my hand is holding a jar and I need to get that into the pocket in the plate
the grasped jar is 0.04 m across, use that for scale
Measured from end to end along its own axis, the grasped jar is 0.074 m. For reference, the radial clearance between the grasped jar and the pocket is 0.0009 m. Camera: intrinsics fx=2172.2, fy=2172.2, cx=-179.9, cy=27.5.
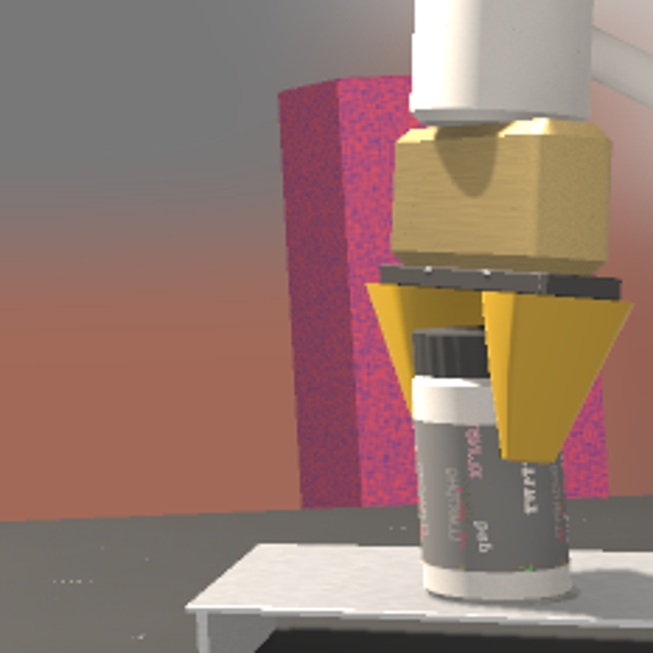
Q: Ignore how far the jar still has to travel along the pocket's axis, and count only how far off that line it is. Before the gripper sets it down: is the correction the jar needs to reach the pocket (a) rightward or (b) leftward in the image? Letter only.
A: a

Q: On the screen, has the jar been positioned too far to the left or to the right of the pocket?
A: It has been positioned too far to the left.
